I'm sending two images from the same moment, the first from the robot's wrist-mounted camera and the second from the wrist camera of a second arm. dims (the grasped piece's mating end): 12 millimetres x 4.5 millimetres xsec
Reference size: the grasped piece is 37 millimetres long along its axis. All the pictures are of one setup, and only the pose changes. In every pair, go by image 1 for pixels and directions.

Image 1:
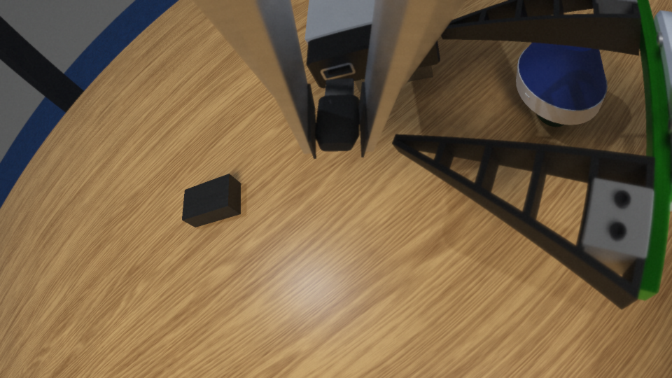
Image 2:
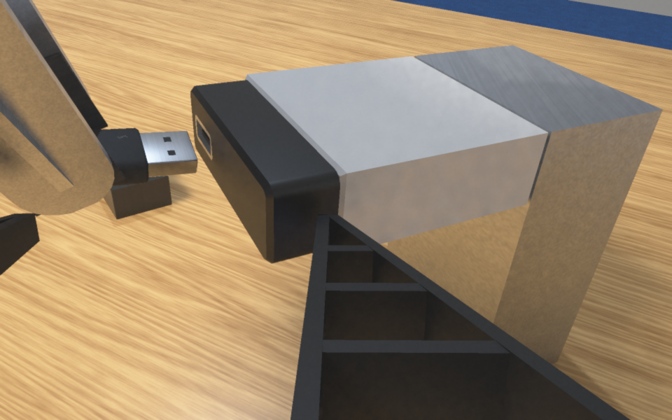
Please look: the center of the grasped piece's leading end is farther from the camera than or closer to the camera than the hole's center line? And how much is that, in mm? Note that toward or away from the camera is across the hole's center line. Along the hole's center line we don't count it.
farther, 3.5 mm
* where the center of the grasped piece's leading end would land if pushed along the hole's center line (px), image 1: (340, 77)
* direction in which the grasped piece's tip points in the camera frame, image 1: [0.05, -0.85, 0.53]

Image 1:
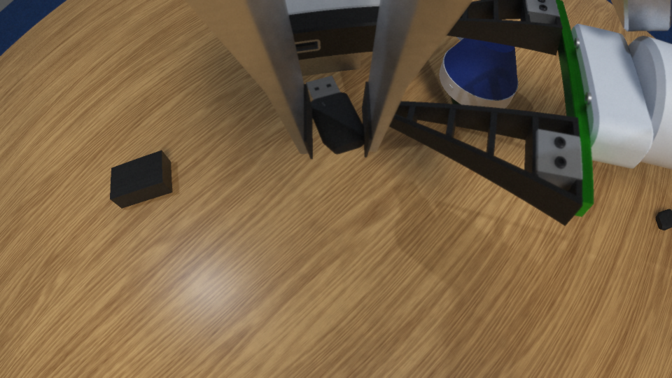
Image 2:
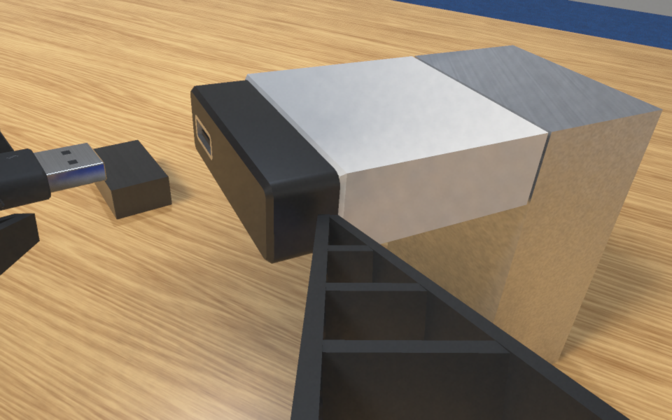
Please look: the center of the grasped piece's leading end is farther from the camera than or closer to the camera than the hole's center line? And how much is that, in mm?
farther, 0.4 mm
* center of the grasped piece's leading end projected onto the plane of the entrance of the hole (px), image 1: (312, 46)
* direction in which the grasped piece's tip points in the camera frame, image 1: [-0.33, -0.83, 0.45]

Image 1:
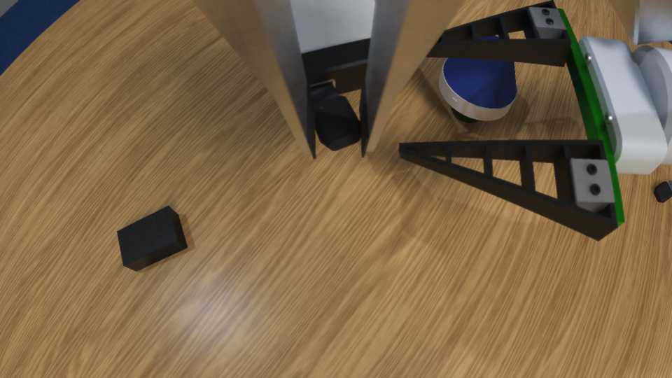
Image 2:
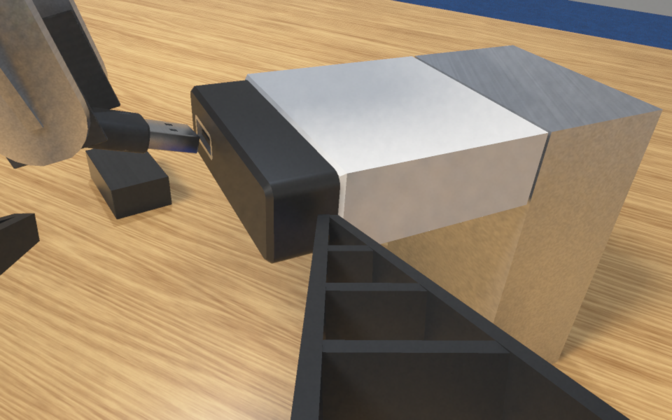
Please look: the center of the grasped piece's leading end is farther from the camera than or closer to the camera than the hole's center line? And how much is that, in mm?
farther, 0.1 mm
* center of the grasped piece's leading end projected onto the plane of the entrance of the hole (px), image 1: (319, 88)
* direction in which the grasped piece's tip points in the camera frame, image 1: [-0.26, -0.71, 0.66]
